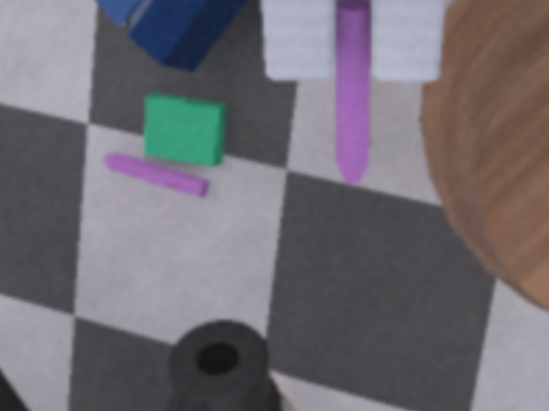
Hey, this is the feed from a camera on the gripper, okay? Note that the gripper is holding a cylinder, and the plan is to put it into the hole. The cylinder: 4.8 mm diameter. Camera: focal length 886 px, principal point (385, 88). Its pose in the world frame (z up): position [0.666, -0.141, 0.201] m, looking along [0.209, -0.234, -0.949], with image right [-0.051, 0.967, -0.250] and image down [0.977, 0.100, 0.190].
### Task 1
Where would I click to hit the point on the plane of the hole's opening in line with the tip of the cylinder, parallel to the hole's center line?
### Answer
(351, 273)
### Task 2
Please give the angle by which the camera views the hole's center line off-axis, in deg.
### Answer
38.9
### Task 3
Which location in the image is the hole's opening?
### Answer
(218, 356)
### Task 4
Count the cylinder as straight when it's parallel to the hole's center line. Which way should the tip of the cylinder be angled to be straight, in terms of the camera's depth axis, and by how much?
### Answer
Away from the camera, 2.9°
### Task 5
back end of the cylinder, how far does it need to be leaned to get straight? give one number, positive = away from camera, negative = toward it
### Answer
-2.9°
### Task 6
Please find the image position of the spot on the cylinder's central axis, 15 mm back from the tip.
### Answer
(353, 91)
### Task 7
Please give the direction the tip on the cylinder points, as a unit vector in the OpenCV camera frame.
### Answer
[-0.02, 0.85, 0.53]
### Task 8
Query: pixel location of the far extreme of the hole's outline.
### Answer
(218, 340)
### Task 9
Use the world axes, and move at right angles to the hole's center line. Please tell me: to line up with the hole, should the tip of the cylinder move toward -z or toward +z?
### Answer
+z
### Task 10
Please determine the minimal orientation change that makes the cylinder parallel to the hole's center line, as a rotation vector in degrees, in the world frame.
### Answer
[0, 3, -1]
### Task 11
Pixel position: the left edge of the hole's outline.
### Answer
(197, 358)
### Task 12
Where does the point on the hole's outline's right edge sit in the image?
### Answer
(238, 354)
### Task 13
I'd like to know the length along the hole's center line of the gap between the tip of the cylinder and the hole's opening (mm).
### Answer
20
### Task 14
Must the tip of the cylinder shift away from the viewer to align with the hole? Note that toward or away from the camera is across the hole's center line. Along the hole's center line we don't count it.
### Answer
no
